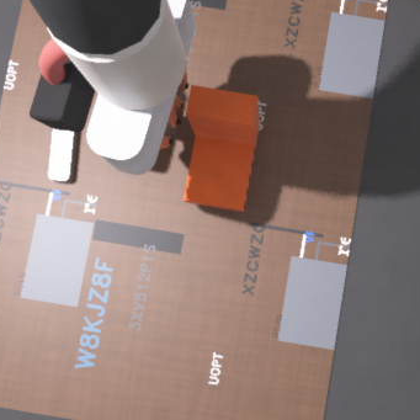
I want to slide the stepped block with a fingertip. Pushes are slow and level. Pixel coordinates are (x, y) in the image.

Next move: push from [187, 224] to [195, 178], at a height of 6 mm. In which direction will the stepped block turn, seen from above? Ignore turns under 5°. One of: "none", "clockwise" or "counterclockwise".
clockwise
